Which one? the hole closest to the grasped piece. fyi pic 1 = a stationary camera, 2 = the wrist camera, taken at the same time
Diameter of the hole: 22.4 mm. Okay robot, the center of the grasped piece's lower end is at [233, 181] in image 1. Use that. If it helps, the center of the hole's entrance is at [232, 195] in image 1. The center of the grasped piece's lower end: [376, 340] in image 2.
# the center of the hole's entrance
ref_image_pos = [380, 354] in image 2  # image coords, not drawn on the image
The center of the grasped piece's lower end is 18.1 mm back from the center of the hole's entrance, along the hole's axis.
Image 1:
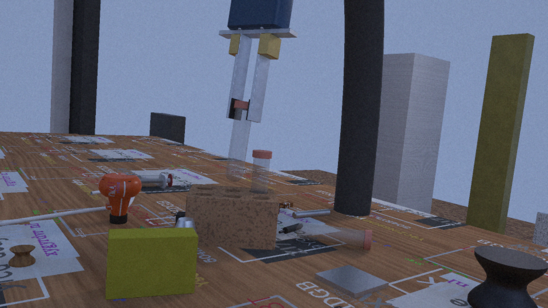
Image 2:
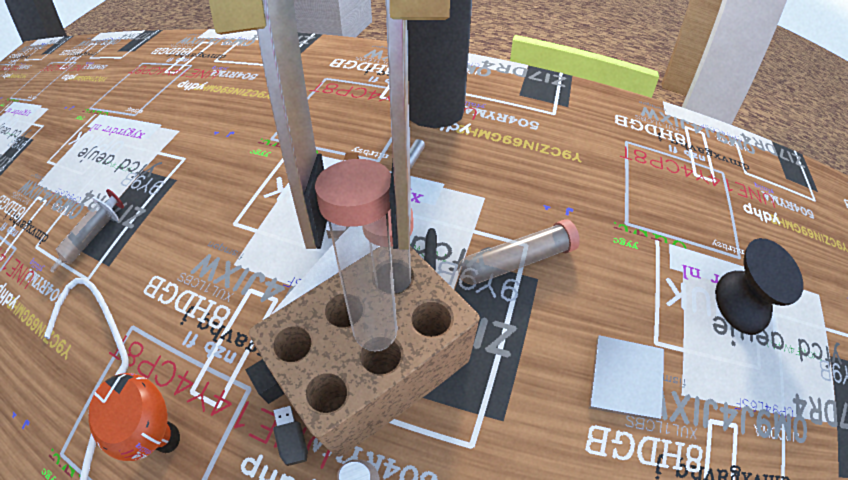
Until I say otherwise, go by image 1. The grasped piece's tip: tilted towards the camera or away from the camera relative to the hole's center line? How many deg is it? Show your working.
If it were straight, the grasped piece would be seen about 80° from end-on
It's seen about 85° from end-on
Its top leans 85 - 80 = 5° away from the camera, so its tip points towards the camera
Answer: 5 degrees towards
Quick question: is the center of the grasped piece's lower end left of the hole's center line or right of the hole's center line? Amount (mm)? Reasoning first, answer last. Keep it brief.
Tip at [233, 181], hole at [232, 195]
Gap along the axis ≈ 18.1 mm
Pushed straight in, it lands at [231, 195]
Its miss has a component of 0.1 px left
Scale that way ≈ 0.8 px/mm
Offset = 0.1 / 0.8 = 0.1 mm
Answer: 0.1 mm left
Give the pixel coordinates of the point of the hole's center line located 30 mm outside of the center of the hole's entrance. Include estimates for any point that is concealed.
[233, 172]
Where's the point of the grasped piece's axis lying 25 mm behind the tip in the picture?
[236, 161]
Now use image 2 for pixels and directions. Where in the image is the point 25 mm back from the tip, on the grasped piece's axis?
[372, 311]
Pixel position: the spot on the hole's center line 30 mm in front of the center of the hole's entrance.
[374, 329]
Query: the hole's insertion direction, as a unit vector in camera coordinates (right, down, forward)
[0.00, 0.61, 0.79]
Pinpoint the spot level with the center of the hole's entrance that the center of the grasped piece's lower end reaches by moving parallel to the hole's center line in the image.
[379, 354]
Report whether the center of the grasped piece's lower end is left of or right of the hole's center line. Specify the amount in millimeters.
0.1 mm left
